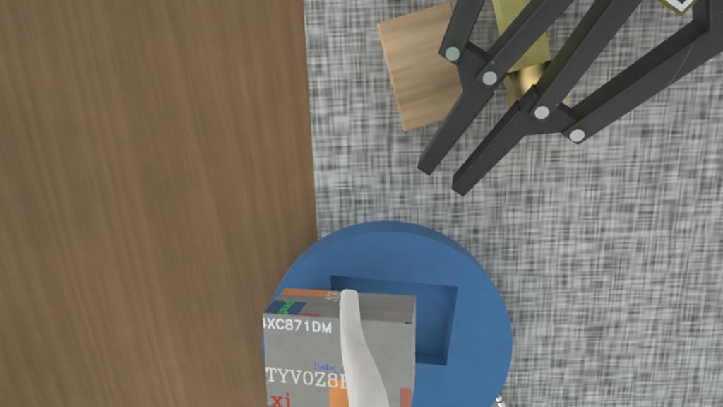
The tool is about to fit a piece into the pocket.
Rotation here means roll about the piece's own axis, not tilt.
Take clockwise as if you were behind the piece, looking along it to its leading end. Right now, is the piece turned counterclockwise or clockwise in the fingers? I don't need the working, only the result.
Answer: counterclockwise

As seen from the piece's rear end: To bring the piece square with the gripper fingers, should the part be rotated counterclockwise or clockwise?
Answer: clockwise

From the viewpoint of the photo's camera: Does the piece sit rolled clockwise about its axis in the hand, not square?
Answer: no
